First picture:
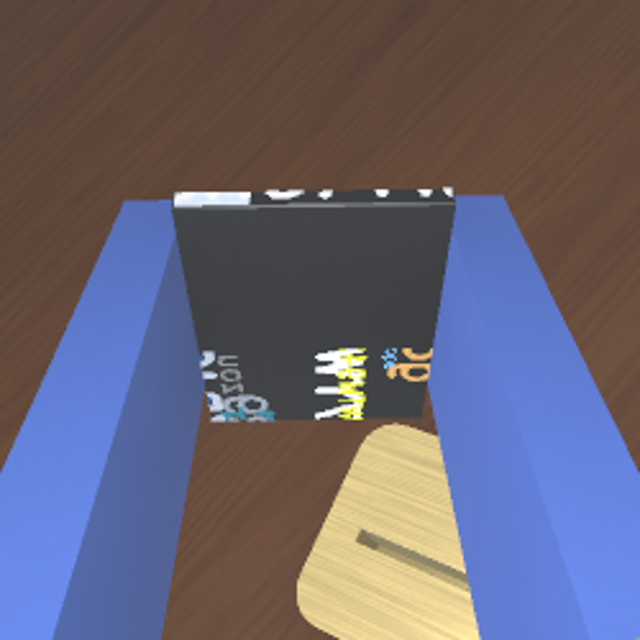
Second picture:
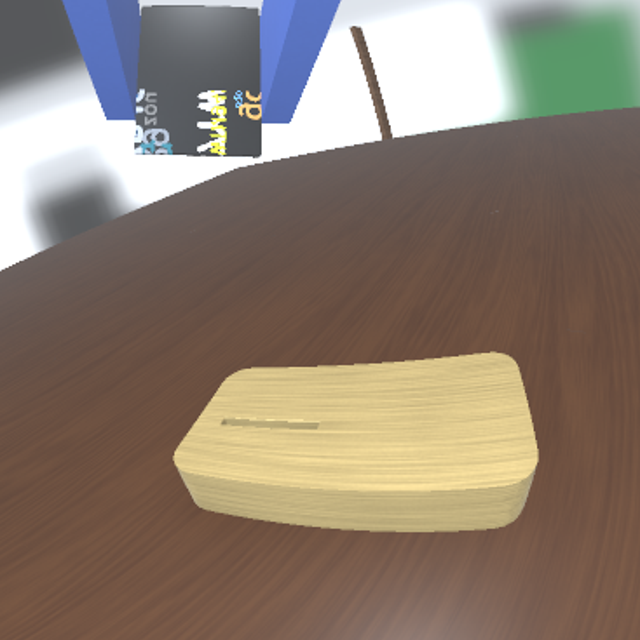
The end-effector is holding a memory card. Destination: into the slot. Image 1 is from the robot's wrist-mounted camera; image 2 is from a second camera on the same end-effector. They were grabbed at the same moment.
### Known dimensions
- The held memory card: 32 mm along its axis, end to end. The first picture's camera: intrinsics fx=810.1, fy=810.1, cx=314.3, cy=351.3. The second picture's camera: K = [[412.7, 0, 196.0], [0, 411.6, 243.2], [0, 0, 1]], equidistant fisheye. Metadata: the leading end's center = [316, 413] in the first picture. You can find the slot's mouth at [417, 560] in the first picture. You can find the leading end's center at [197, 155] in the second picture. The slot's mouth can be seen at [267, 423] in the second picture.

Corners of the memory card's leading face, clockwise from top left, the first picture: [213, 407], [419, 404], [421, 419], [212, 422]
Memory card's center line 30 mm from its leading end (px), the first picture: [313, 215]
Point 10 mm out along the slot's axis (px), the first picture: [404, 546]
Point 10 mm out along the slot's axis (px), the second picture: [258, 391]
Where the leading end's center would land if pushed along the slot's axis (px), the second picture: [276, 414]
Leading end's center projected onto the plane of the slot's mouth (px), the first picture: [429, 546]
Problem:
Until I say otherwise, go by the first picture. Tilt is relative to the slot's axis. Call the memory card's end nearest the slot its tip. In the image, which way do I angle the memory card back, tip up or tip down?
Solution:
Tip up
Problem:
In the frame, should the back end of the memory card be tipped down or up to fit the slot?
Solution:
down
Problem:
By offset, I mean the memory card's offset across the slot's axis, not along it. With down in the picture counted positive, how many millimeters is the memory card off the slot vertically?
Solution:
-2.3 mm
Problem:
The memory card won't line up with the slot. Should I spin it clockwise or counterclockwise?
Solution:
Spin it 29.8° clockwise.
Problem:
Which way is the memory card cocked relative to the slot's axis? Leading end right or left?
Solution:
Left
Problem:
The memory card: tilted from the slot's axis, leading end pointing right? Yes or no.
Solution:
No
